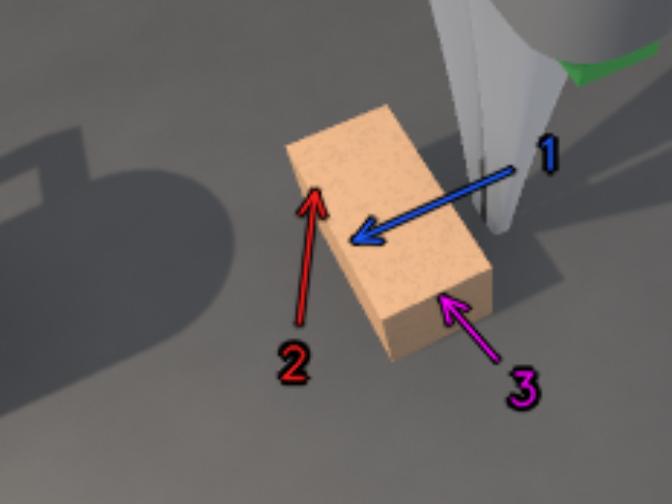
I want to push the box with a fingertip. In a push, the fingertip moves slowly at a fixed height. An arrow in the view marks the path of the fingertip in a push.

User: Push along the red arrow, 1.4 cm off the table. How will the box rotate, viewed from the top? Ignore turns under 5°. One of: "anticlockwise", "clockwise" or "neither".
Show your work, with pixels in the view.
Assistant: The push goes from (299, 323) to (315, 192).
In the view, it goes mostly up.
The center of mass is at (389, 230).
The push's line passes left of the center of mass.
Pushing up, left of the center of mass, turns it clockwise.
Answer: clockwise
